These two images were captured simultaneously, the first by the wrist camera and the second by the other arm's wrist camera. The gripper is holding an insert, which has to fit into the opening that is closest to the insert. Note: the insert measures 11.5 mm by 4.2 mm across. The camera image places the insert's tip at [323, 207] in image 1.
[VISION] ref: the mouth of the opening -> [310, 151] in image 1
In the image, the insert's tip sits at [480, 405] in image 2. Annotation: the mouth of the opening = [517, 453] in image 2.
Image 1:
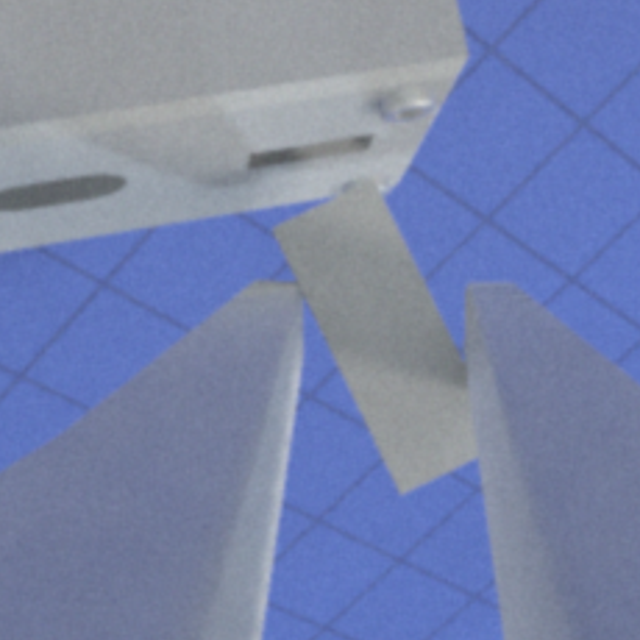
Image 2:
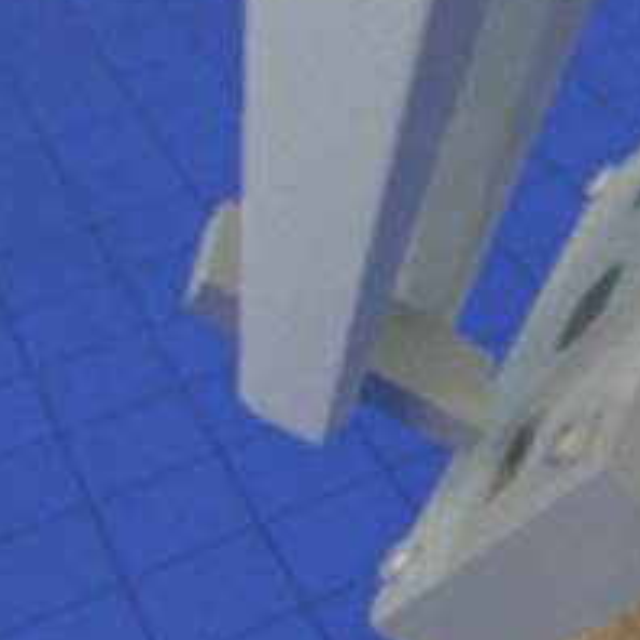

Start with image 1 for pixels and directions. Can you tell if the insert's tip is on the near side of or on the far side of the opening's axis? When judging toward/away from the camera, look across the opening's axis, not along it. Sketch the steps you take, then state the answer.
Image 1: leading end at [323, 207], opening at [310, 151]
Image 2: leading end at [480, 405], opening at [517, 453]
Let g be the gap along the axis, d the offset away from image 1's camera, and s the offset to the right in image 1
s ≈ 0.2 mm
In image 1 it looks 5.8 mm out along the axis: 0.96 g + 0.26 d = 5.8
In image 2 it looks -1.3 mm across the axis (down is positive): 0.8 d + 0.6 s = -1.3
Solving: g = 6.5 mm, d = -1.8 mm
Answer: near side
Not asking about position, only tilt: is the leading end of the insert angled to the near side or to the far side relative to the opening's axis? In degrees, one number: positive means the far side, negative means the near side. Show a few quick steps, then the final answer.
If it were straight, the insert would be seen about 77° from end-on
It's seen about 79° from end-on
Its tail end leans 79 - 77 = 2° to the far side, so its leading end points to the near side
Answer: -2
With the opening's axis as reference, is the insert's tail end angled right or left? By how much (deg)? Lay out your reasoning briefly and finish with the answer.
Leading end at [323, 207]
20 mm back along its center line: [408, 382]
If it were straight, that would be at [362, 397]
The difference has a component of 48.9 px right
At about 9.87 px/mm, that's 48.9 / 9.87 = 5.0 mm
Its tail end leans asin(5.0 / 20) = 14° that way, so its leading end points left
Answer: 14 degrees right
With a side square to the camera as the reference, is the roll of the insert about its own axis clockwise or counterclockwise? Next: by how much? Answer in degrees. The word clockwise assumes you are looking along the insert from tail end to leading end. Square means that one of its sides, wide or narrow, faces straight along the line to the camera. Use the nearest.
4 degrees clockwise
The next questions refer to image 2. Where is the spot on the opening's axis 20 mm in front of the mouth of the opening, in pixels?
[365, 327]
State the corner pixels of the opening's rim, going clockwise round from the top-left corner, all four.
[521, 426], [552, 402], [513, 483], [481, 506]
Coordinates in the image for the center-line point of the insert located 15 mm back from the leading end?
[351, 333]
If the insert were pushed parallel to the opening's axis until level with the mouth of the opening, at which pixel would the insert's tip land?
[527, 445]
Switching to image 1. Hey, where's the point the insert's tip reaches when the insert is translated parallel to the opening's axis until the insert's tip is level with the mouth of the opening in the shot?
[310, 147]
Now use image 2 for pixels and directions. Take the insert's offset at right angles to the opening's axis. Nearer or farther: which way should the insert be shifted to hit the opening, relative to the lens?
Farther
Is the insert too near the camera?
Yes
